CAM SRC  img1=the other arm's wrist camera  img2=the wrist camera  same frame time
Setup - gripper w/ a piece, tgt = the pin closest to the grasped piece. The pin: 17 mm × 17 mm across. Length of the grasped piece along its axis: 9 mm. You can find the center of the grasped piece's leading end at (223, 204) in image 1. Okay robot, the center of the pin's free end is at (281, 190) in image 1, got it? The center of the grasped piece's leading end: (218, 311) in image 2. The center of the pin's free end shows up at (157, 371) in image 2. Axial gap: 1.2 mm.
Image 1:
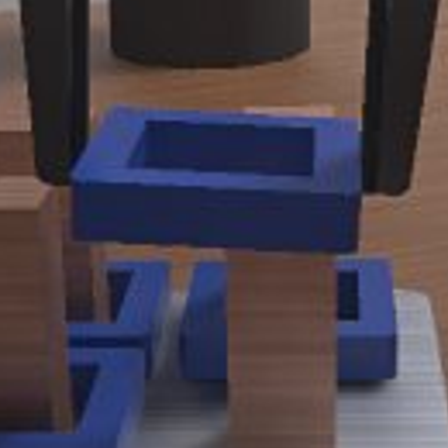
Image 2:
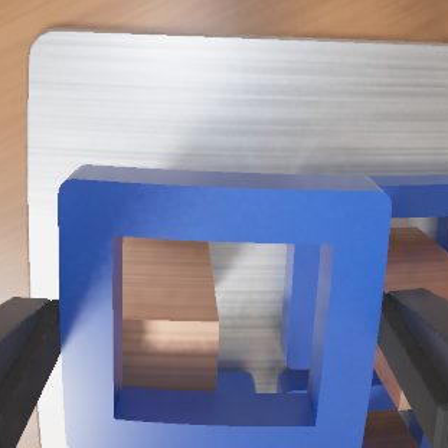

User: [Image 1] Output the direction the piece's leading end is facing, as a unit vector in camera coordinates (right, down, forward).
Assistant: [-0.05, 0.95, 0.31]
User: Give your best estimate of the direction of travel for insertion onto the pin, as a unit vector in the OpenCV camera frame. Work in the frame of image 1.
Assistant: [0.01, 0.95, 0.31]
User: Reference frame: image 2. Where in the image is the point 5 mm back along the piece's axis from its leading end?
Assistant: (219, 326)
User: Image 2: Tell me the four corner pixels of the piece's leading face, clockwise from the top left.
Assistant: (73, 162), (375, 175), (347, 428), (78, 419)
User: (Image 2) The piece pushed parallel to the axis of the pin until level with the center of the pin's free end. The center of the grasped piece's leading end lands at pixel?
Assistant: (218, 307)
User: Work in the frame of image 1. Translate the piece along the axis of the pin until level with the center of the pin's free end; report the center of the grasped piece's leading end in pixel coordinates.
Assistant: (224, 211)
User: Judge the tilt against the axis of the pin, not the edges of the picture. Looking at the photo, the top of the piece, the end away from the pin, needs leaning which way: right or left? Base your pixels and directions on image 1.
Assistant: left
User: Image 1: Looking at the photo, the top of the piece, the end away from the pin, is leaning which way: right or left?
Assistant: right
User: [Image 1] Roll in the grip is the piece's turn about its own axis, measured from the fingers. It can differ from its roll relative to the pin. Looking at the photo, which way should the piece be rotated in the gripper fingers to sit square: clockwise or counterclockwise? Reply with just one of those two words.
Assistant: counterclockwise
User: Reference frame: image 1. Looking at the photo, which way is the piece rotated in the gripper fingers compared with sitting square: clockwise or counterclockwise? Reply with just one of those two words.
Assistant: clockwise
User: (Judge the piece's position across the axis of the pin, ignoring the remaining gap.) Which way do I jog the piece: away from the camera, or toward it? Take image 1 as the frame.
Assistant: away
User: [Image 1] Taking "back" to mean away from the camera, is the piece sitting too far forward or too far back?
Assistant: too far forward
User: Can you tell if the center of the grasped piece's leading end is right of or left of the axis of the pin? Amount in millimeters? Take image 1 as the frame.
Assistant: Left, 8.8 mm
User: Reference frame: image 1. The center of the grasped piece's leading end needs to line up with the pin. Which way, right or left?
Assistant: Right
